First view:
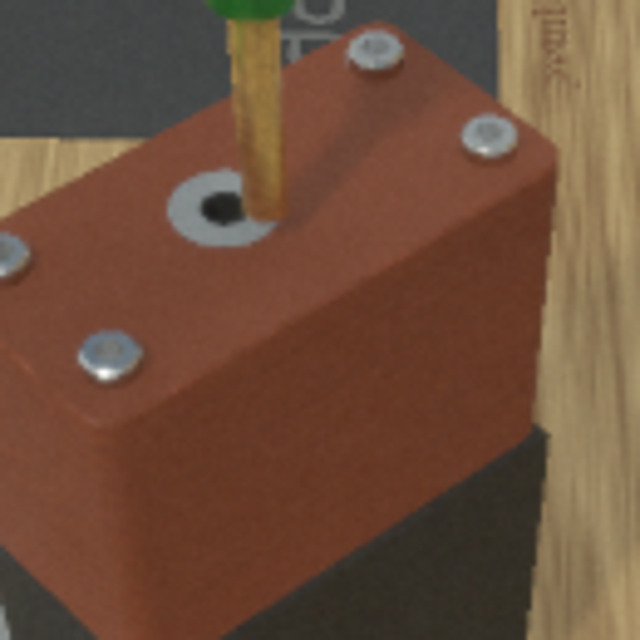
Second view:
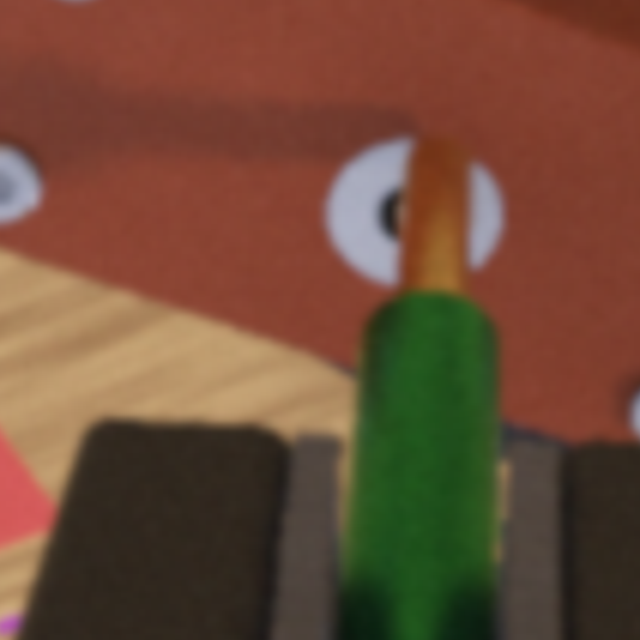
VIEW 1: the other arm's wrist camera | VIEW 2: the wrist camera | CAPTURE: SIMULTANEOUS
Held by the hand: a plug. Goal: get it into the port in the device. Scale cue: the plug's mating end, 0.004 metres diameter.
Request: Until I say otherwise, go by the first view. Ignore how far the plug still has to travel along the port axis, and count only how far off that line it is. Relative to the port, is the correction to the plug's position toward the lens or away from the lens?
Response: Away from the lens
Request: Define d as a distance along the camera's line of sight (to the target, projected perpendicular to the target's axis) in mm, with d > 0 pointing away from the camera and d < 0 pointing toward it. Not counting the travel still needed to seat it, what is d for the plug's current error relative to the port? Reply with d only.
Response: -4
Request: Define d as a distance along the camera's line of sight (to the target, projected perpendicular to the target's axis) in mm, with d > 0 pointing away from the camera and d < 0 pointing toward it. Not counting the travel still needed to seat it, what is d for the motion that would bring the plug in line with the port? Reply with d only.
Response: 4
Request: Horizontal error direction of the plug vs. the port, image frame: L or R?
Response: R
